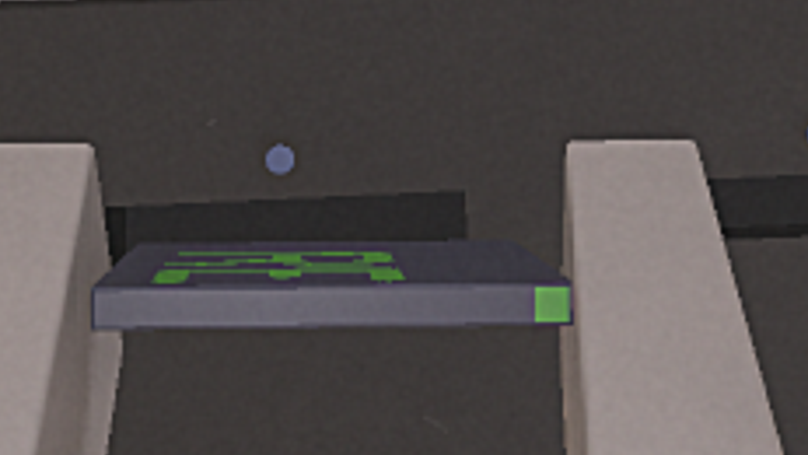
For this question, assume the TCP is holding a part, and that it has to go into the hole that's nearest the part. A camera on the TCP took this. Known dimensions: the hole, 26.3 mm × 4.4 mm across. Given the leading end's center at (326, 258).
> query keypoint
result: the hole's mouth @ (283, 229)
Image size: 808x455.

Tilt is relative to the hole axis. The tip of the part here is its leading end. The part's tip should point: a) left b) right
b
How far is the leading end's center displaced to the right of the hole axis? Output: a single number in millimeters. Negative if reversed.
3.8
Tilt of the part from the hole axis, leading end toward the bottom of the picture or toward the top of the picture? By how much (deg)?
0 degrees
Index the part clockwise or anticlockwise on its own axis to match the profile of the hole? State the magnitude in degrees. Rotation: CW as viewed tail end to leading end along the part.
Anticlockwise, 2 degrees
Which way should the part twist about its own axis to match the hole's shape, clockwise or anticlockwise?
Anticlockwise
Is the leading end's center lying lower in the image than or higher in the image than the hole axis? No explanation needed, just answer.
Lower
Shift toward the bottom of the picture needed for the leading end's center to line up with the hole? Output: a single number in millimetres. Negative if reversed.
-0.8
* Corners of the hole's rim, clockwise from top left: (99, 207), (464, 190), (468, 252), (101, 269)
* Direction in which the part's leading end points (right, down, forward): [-0.04, 0.12, 0.99]
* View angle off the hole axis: 5 degrees
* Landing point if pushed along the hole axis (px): (336, 240)
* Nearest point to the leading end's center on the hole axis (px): (266, 245)
